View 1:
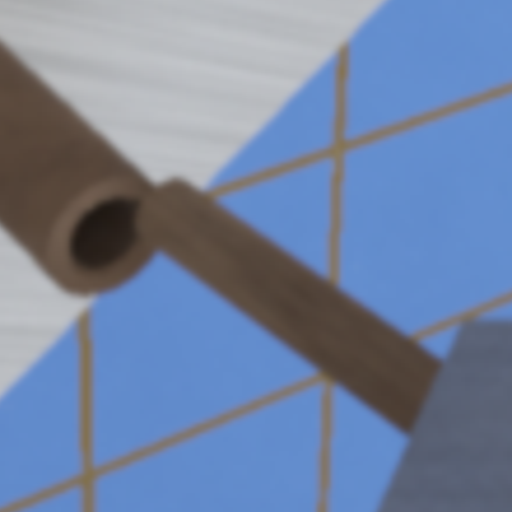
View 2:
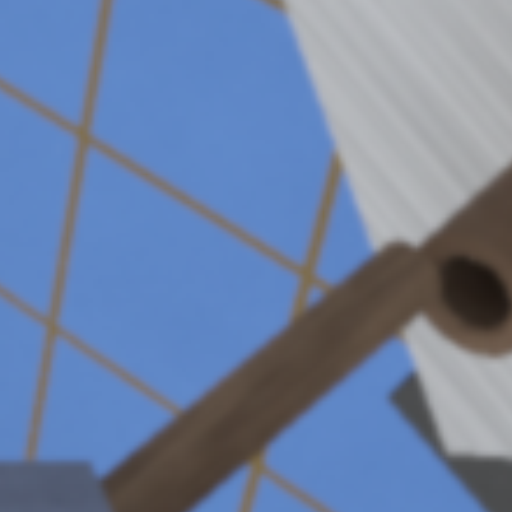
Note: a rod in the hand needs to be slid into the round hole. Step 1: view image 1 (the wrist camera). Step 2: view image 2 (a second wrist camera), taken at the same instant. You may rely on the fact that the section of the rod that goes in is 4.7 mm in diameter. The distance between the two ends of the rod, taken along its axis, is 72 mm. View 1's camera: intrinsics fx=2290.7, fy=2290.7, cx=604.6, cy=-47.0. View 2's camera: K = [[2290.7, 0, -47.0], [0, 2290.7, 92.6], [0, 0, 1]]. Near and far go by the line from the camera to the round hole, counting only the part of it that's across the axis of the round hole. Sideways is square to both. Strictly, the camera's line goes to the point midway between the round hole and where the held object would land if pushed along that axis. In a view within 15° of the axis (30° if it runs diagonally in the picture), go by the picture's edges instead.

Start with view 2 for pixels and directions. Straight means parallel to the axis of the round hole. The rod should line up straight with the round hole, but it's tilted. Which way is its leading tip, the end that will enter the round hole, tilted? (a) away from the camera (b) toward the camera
b
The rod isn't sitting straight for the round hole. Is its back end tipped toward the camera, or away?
Away
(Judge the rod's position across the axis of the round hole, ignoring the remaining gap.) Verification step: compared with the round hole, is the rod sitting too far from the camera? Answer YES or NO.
YES
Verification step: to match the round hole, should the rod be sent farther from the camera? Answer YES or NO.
NO
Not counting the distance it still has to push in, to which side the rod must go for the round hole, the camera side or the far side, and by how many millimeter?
To the camera side, 2.1 mm.
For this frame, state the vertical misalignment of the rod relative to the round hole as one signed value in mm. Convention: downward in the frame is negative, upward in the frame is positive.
+3.5 mm
